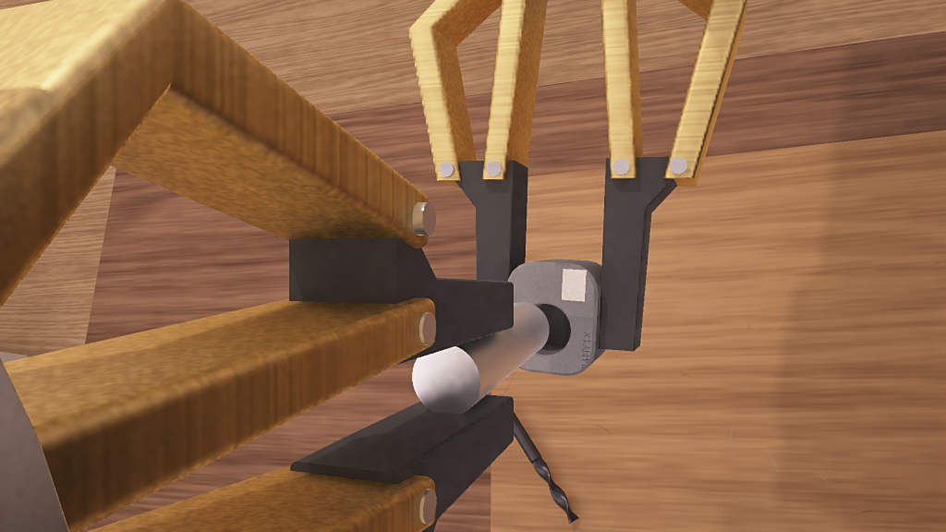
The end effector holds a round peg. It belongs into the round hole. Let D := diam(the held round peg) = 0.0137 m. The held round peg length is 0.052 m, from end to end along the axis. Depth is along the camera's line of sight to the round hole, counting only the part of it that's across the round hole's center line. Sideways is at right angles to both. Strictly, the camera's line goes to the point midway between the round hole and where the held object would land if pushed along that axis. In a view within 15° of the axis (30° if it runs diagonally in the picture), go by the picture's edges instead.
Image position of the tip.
[523, 328]
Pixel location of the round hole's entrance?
[545, 329]
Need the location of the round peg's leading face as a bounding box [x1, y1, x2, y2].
[498, 302, 549, 354]
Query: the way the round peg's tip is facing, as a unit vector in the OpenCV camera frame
[0.34, -0.10, 0.93]
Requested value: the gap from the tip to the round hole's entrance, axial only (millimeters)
18.2 mm
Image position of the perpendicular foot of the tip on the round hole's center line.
[527, 338]
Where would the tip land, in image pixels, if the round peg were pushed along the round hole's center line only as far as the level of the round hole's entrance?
[541, 320]
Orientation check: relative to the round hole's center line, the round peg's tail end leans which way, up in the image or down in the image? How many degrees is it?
Down, 3°
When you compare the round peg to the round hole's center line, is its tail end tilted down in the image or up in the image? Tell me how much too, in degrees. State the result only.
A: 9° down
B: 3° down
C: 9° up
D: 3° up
B
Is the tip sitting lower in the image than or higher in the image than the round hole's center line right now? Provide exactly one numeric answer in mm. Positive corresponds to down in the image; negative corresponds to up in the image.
-2.8
